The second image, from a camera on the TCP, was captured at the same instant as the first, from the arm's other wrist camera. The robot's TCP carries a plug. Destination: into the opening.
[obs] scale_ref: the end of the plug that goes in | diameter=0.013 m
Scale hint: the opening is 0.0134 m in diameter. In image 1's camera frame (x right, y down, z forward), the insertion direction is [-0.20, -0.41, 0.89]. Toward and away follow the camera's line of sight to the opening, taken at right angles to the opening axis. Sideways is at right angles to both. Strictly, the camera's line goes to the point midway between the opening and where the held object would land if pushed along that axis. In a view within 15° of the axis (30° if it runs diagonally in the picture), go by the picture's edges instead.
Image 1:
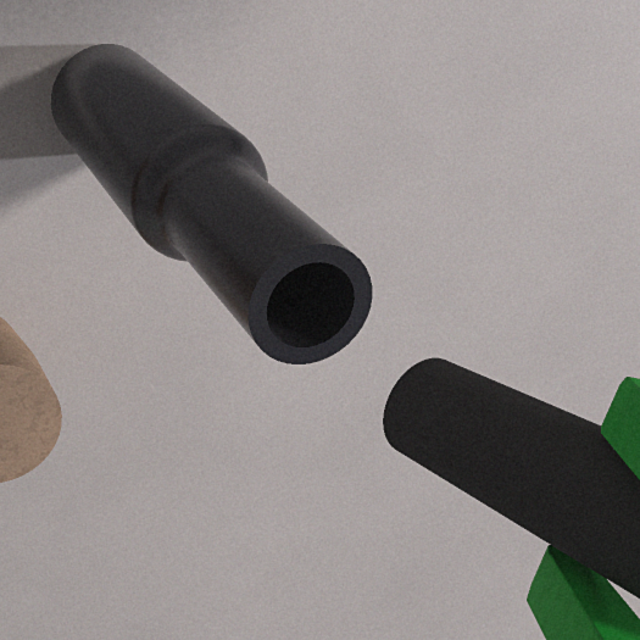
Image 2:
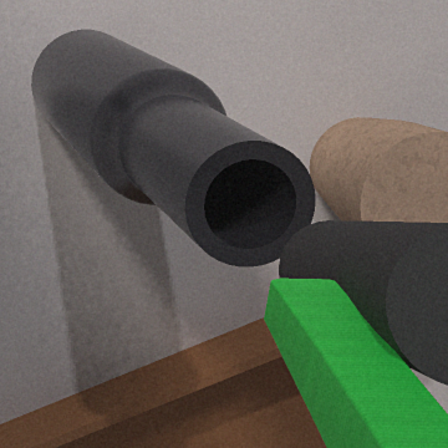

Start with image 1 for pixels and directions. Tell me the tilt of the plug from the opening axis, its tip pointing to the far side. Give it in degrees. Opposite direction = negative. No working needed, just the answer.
-7
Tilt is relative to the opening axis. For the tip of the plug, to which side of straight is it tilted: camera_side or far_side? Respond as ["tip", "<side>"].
["tip", "camera_side"]
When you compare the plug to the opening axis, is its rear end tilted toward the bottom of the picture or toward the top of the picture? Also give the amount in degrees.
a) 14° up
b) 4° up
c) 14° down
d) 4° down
a
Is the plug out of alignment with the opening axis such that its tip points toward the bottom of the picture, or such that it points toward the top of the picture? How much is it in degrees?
14° down
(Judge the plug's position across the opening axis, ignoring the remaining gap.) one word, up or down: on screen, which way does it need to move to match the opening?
down
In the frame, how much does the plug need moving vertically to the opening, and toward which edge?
1.0 mm, toward the bottom edge
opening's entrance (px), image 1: (310, 305)
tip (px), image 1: (422, 406)
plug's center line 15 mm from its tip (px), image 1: (524, 458)
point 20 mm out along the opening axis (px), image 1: (374, 369)
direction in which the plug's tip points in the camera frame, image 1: [-0.45, -0.30, 0.84]
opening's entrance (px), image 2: (250, 204)
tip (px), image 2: (332, 271)
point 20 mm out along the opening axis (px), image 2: (303, 243)
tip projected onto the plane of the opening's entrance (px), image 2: (242, 204)
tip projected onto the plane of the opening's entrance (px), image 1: (313, 298)
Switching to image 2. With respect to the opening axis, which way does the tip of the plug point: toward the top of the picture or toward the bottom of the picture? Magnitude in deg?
14° down
